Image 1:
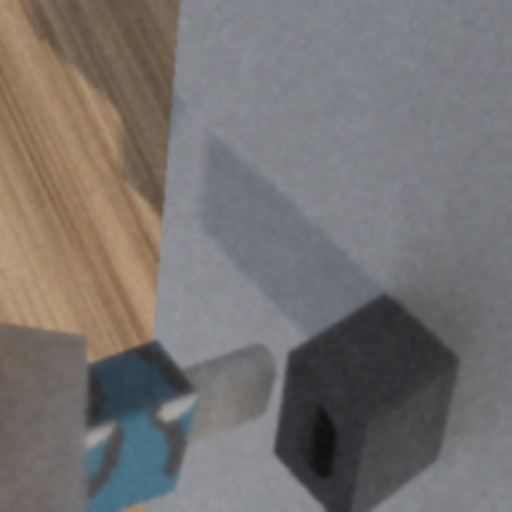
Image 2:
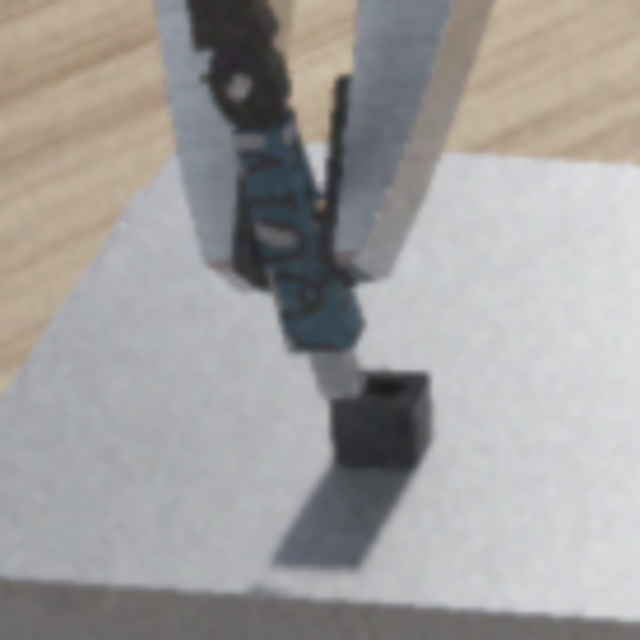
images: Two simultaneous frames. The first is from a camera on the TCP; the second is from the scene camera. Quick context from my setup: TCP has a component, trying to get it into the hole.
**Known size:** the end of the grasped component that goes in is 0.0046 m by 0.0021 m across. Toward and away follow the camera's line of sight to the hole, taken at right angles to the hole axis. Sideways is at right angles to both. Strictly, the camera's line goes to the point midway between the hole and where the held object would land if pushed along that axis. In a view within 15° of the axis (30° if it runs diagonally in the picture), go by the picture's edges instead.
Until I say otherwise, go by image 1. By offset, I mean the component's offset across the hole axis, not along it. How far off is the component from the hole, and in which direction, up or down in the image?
4.1 mm up
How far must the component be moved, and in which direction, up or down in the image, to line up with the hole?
4.1 mm down
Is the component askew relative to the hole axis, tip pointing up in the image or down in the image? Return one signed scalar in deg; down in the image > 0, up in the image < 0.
+9
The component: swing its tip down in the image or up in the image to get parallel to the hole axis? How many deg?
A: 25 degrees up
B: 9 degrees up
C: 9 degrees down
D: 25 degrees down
B
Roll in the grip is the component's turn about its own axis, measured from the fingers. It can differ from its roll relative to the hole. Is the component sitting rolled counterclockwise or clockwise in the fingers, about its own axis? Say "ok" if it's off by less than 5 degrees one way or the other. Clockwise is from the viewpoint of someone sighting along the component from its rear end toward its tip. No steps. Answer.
ok
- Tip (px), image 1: (260, 380)
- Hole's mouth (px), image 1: (317, 440)
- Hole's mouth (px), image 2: (379, 387)
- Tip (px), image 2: (342, 391)
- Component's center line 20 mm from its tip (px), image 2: (293, 226)
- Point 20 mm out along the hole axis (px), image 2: (369, 212)
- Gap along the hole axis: 1.6 mm
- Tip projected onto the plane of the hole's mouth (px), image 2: (343, 405)
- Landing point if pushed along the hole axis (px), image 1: (281, 366)
